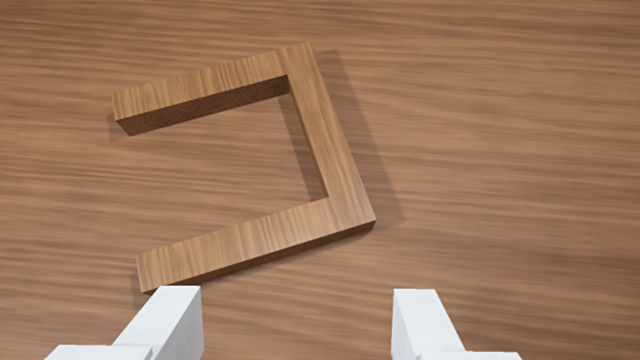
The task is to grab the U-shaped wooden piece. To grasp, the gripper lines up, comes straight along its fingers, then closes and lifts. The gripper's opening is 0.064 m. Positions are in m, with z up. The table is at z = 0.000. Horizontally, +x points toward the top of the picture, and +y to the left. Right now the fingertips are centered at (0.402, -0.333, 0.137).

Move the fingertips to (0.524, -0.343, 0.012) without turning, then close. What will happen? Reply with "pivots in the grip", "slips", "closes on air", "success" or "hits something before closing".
success

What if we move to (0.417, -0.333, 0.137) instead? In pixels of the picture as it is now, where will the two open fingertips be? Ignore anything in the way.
(208, 270) and (388, 272)

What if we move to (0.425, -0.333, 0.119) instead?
(221, 258) and (381, 260)
